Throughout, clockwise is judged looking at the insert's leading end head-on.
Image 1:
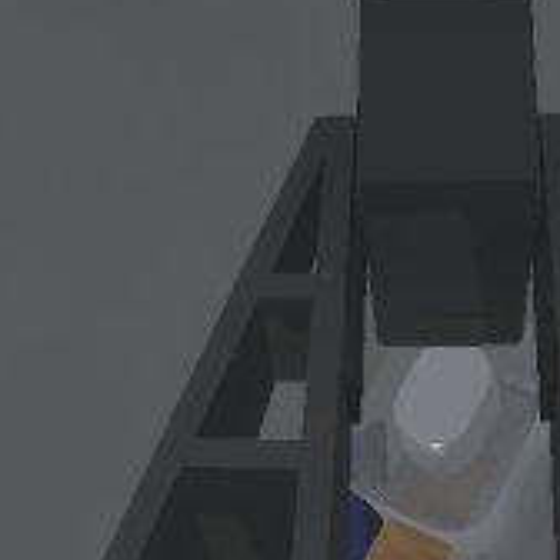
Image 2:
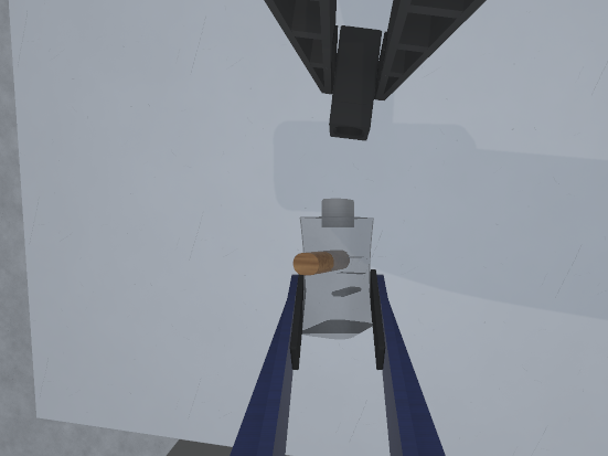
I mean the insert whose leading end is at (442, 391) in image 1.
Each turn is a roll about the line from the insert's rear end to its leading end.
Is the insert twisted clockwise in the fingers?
Yes
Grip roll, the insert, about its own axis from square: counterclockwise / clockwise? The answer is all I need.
Clockwise
